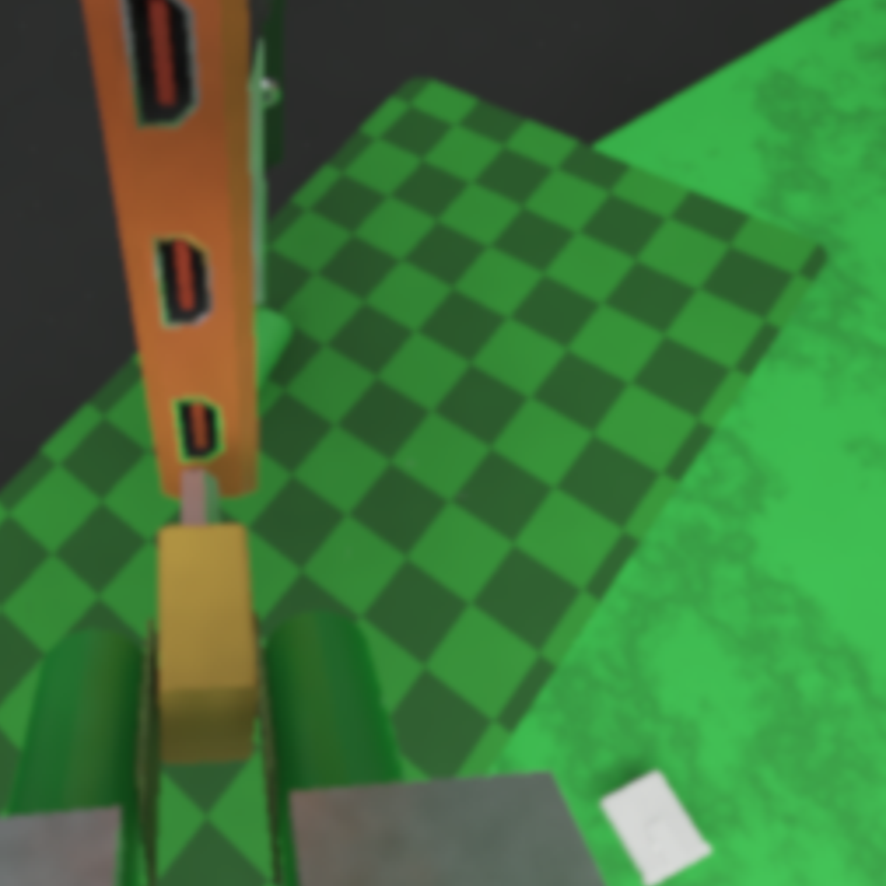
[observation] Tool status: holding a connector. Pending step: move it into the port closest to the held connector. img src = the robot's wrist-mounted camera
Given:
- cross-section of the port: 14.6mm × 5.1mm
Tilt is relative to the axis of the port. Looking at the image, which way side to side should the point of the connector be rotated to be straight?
Right
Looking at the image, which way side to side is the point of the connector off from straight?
Left
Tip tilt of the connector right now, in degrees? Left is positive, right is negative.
+2°
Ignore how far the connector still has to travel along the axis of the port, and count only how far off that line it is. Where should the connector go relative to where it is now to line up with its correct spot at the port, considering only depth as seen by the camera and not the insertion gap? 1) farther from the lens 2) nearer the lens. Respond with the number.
1
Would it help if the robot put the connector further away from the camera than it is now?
Yes
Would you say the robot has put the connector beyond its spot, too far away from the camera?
No
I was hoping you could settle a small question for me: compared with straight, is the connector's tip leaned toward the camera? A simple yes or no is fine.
No
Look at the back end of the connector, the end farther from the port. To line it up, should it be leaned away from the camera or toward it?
Away
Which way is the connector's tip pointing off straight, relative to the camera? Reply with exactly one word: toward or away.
away
